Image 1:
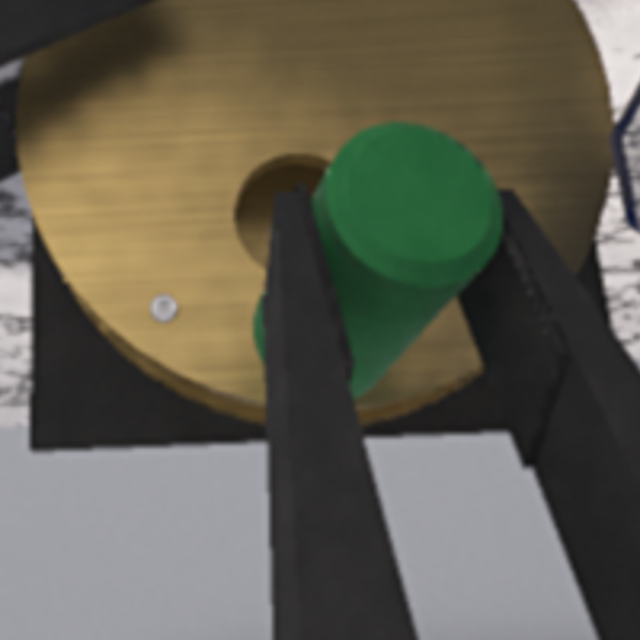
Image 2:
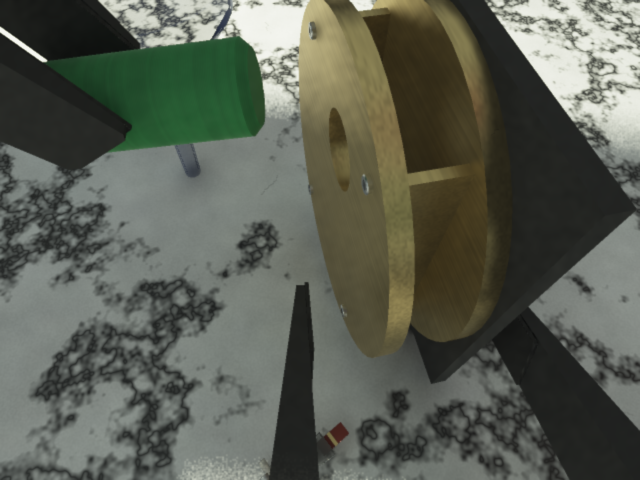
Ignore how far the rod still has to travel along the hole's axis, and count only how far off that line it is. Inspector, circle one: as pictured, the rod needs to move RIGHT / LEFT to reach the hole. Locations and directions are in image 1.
Left

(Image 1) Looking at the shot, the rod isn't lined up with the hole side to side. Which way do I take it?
Left

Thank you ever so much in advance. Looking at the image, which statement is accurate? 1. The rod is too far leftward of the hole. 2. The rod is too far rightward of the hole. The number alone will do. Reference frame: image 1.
2

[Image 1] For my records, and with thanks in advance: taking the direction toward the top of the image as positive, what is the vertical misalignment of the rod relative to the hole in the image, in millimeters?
-24 mm

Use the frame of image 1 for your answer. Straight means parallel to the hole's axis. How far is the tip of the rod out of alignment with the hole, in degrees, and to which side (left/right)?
10 degrees, left

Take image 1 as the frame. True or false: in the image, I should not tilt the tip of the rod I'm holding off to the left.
True

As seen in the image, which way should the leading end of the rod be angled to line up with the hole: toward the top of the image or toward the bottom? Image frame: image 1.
top

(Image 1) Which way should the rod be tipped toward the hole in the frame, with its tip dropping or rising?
rising
